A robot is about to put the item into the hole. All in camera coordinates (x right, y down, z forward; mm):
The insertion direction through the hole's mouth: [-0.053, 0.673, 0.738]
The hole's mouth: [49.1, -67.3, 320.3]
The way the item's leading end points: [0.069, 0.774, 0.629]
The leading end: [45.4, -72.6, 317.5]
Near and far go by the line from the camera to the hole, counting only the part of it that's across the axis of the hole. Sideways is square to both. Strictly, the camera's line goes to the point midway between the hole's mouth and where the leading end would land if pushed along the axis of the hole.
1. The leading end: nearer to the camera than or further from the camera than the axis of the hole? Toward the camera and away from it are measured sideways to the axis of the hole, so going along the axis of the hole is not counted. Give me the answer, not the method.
Further
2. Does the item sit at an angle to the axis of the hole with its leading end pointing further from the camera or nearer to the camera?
Nearer
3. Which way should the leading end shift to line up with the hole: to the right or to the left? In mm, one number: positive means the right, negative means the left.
4.3
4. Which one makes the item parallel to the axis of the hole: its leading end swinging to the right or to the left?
Left
